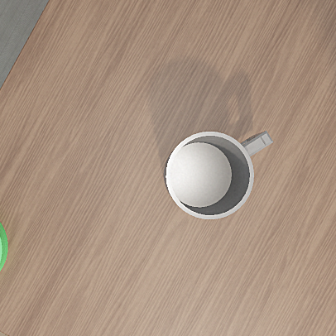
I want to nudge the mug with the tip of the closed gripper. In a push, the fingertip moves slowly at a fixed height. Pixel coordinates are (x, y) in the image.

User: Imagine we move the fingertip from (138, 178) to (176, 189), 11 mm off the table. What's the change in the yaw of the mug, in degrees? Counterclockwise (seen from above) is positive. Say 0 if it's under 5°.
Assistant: 9
